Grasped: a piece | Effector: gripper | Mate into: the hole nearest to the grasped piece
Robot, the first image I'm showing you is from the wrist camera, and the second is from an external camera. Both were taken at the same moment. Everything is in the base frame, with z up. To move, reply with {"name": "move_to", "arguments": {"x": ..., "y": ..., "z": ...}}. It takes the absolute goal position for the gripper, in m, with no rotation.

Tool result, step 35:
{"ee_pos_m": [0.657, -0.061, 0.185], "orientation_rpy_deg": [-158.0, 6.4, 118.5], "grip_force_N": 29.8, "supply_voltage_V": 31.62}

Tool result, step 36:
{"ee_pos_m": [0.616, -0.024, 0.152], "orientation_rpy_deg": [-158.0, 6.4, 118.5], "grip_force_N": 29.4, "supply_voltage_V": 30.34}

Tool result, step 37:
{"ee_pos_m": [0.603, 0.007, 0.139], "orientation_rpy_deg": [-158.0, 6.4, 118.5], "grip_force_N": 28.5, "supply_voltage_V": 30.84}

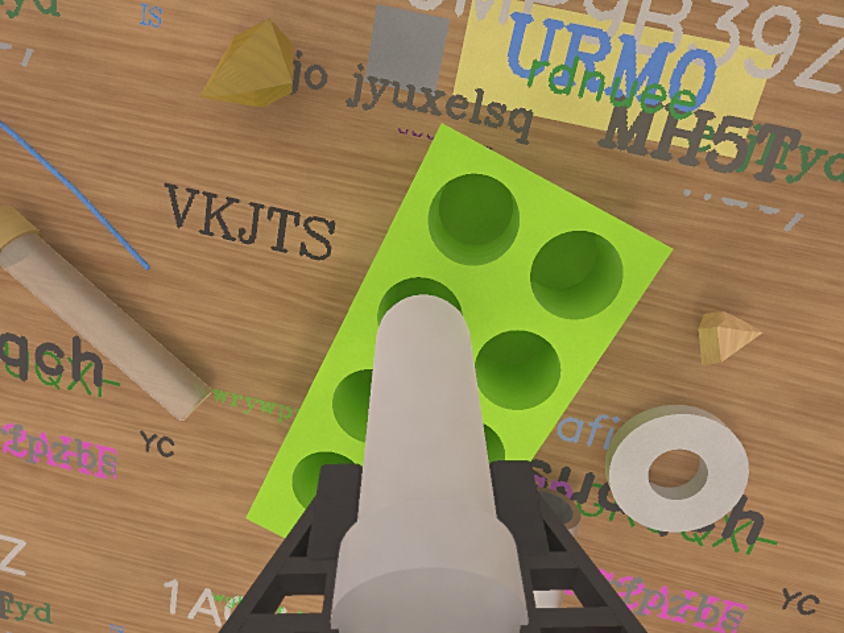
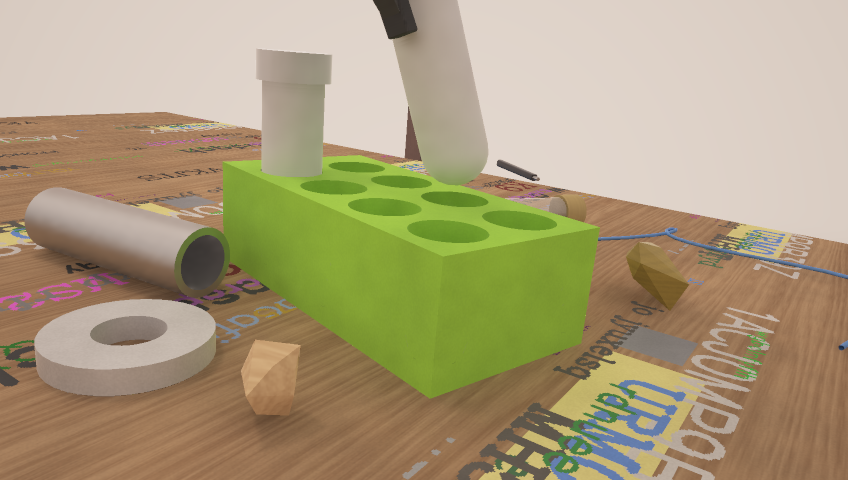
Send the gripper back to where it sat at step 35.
{"name": "move_to", "arguments": {"x": 0.657, "y": -0.061, "z": 0.185}}
